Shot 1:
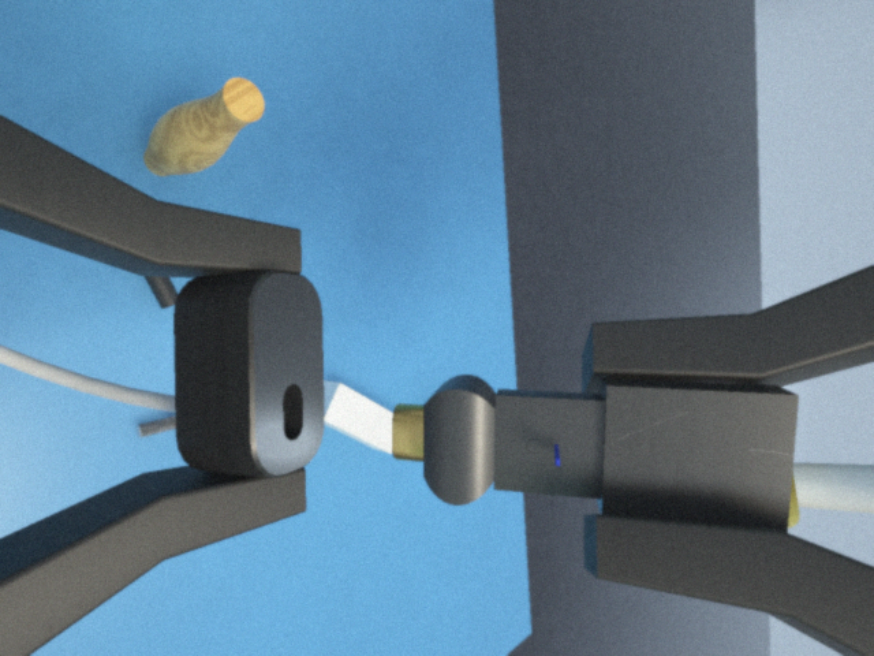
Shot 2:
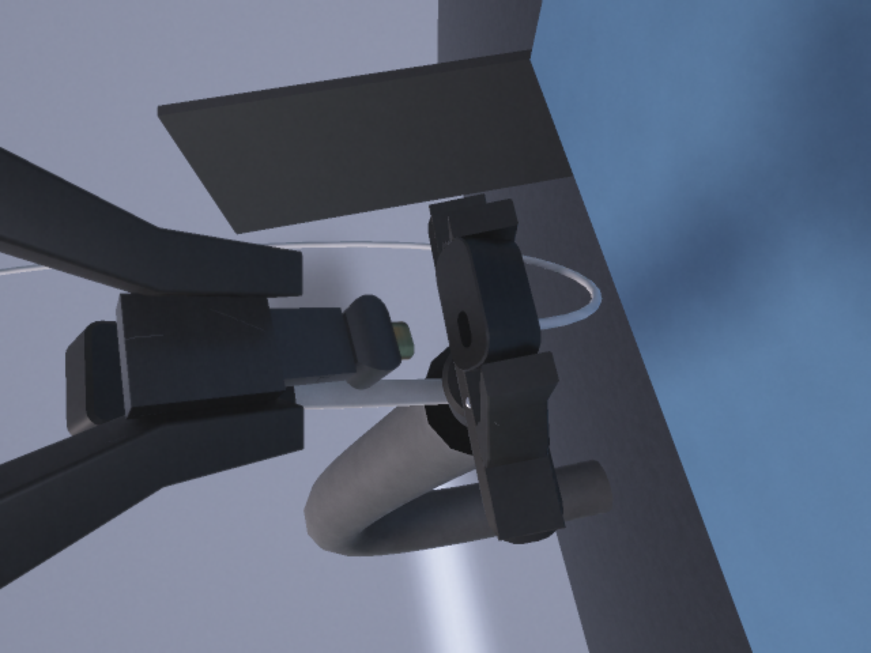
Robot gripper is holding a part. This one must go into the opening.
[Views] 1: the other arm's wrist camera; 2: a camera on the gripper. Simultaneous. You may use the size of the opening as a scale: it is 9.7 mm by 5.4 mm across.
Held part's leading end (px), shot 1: (396, 431)
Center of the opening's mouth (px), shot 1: (293, 412)
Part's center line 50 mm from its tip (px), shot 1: (730, 454)
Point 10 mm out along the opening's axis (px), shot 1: (343, 414)
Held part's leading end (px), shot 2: (406, 340)
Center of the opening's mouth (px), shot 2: (464, 329)
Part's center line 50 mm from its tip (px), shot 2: (167, 353)
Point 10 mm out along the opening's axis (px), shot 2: (429, 331)
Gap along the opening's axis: 18.0 mm
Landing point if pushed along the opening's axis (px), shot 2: (472, 336)
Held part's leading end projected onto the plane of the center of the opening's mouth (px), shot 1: (304, 425)
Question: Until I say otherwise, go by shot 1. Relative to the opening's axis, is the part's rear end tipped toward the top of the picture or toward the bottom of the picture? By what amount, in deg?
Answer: Down, 0.6°
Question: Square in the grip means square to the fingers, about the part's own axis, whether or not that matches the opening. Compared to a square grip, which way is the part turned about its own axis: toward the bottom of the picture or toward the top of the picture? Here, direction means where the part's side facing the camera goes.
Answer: Down
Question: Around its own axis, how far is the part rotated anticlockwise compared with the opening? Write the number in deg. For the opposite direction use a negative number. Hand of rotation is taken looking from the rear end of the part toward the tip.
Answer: 5.5
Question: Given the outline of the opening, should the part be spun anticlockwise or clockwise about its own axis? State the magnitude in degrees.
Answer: Clockwise, 5.5°
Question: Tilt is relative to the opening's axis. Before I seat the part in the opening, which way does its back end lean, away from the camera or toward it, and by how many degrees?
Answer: Away from the camera, by 10.9 degrees.
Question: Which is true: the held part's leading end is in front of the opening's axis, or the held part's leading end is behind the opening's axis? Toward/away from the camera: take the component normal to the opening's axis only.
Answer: Behind
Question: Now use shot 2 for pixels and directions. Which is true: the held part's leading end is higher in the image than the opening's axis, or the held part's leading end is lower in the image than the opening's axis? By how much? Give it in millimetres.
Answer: Lower, 1.9 mm
